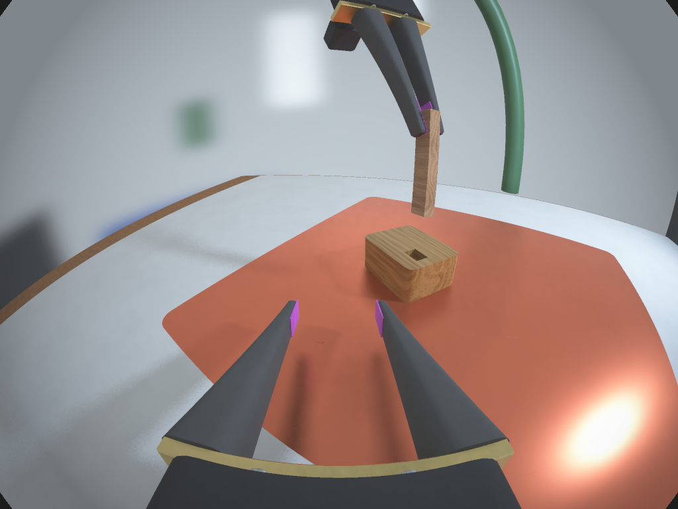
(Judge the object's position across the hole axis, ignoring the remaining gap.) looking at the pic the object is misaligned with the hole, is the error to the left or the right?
to the right
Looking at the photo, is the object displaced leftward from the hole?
No
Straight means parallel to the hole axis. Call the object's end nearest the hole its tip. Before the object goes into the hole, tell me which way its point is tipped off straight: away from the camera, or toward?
Toward
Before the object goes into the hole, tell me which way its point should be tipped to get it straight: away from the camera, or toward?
Away
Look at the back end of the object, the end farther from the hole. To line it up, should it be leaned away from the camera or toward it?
Toward it
